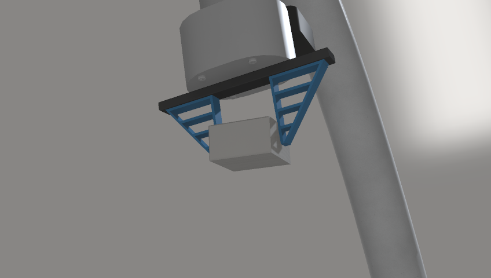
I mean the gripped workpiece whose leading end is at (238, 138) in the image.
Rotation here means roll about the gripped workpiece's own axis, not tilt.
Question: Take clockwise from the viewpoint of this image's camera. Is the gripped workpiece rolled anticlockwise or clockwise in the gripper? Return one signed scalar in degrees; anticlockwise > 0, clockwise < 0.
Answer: -6

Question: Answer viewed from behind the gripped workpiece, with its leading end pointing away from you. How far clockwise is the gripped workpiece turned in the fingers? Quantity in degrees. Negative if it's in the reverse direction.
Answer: -6

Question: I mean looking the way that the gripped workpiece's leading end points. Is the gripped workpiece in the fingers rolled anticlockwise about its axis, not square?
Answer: Yes

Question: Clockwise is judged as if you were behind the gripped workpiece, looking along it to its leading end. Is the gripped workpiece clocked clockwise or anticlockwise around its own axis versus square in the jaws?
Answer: Anticlockwise
